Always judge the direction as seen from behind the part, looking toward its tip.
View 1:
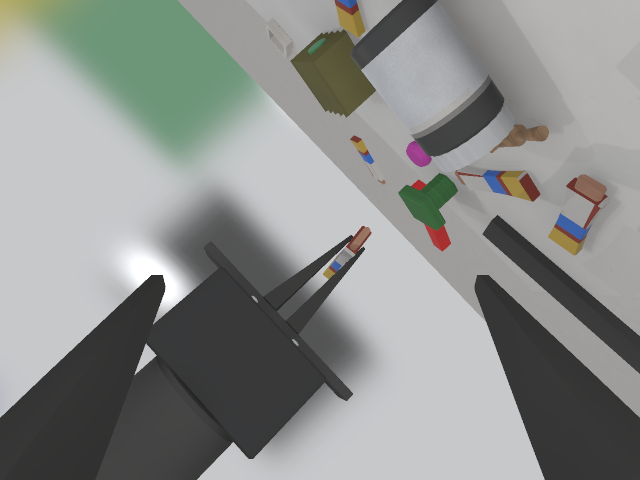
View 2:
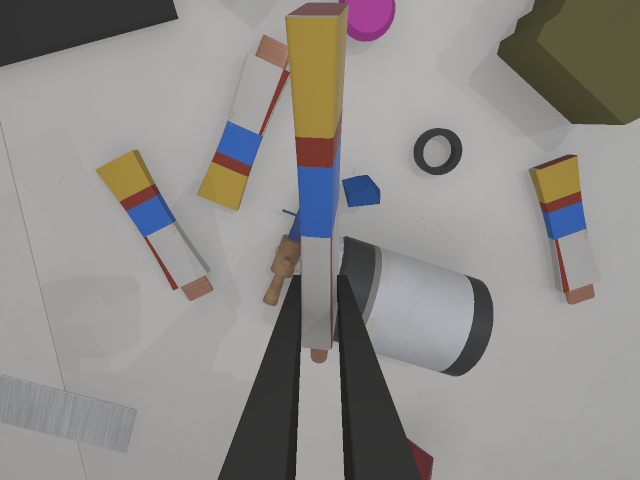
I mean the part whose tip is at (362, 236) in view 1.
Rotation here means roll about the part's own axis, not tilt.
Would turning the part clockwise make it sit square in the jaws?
No
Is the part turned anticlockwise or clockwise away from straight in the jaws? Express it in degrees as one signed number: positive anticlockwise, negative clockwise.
-8
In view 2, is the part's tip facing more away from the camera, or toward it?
Away
